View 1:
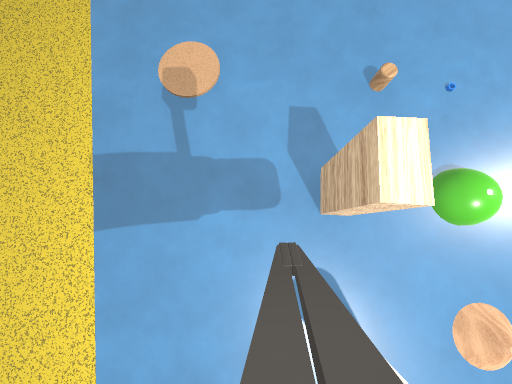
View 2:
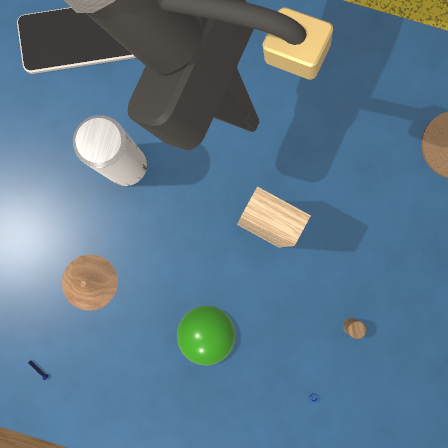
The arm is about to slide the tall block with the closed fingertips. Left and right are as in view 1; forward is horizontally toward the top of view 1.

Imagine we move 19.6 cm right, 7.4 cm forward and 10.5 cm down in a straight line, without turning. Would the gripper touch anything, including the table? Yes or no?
Yes
